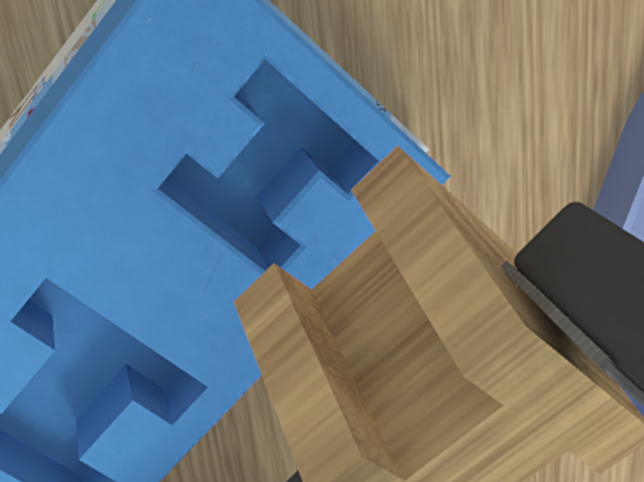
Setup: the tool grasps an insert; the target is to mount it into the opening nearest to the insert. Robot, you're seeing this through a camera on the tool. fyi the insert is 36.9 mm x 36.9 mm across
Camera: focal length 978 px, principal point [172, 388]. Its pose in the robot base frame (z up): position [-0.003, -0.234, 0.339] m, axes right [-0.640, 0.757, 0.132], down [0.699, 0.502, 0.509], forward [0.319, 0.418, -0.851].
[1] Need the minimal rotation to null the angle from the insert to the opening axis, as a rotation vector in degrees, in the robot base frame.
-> [11, -7, 0]
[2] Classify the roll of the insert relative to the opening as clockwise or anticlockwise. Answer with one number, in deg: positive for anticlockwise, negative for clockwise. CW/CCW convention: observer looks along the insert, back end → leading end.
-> 0
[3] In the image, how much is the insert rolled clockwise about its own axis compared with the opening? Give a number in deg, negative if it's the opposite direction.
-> 0
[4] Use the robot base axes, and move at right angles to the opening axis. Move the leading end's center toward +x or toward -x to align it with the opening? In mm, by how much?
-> +x, 5.9 mm
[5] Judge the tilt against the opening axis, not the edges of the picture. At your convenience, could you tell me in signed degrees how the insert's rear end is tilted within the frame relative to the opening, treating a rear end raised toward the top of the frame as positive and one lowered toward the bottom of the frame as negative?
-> -13°
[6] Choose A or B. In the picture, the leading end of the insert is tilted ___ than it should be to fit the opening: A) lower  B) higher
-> B
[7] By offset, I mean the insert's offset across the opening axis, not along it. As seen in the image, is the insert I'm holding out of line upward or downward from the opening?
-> upward
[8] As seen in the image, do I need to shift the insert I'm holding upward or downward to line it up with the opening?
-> downward
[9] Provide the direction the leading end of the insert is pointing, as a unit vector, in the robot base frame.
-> [-0.13, -0.19, -0.97]
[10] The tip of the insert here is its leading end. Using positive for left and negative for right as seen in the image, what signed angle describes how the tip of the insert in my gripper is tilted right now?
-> 4°
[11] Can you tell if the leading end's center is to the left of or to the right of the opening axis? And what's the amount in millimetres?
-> Right, 3.9 mm
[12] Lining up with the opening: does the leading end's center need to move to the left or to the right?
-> Left
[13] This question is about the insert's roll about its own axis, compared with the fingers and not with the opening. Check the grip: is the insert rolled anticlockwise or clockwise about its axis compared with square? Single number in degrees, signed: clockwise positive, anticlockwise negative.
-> 0
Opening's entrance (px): [269, 175]
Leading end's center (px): [379, 278]
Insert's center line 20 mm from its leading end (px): [422, 353]
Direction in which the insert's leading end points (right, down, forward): [-0.19, -0.68, 0.71]
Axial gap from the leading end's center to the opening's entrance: 69.0 mm
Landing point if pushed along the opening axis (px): [287, 156]
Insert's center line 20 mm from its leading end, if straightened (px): [419, 331]
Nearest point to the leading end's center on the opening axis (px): [355, 302]
